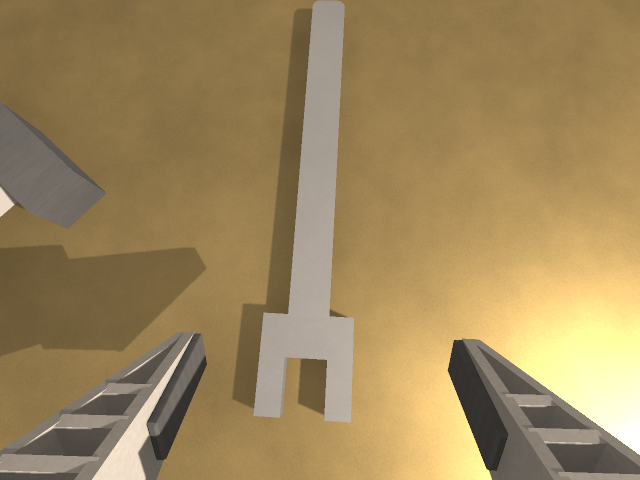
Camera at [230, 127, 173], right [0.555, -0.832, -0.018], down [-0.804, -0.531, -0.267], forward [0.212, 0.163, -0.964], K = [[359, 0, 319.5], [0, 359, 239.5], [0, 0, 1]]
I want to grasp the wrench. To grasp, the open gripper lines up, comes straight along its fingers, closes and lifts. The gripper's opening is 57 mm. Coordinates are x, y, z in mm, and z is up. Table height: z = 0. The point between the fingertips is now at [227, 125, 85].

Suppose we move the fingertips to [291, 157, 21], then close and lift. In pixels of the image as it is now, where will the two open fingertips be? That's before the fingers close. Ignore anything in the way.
[283, 184] and [408, 186]

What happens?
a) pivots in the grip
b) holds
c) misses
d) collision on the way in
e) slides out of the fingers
c

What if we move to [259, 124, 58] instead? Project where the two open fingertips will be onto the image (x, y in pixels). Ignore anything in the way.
[294, 265] and [471, 268]

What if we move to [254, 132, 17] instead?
[281, 283] and [412, 285]

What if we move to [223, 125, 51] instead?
[230, 359] and [407, 363]

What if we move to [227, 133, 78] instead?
[191, 330] and [414, 336]
